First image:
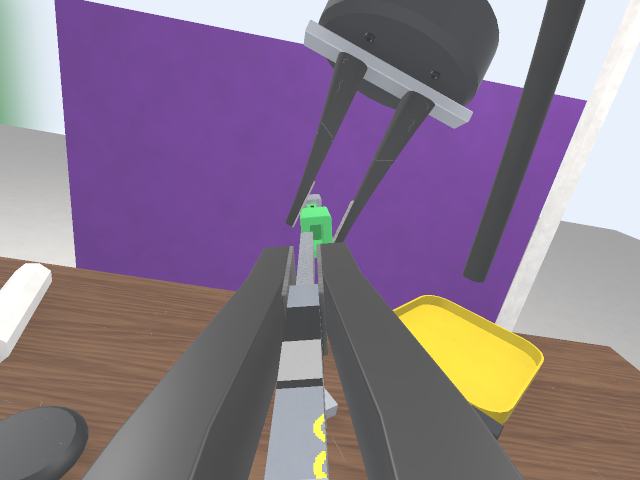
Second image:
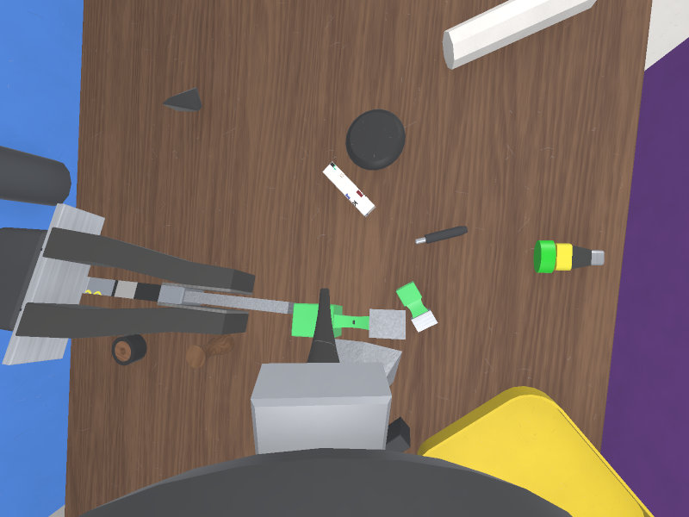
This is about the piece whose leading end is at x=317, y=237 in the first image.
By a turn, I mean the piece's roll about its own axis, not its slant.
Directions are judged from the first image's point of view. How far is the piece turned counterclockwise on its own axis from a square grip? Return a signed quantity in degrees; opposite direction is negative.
30

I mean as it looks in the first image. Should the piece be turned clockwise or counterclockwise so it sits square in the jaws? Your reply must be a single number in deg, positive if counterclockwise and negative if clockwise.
-30
